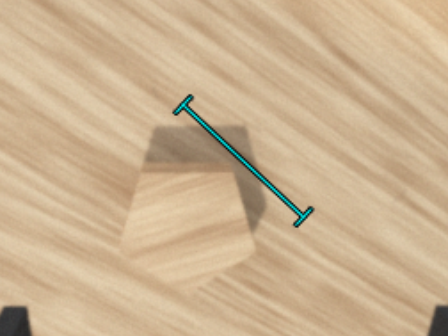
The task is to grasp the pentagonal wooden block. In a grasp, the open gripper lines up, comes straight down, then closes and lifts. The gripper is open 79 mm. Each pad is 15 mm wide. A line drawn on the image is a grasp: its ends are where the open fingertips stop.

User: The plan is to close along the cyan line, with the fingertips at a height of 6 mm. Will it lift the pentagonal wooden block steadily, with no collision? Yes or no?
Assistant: No
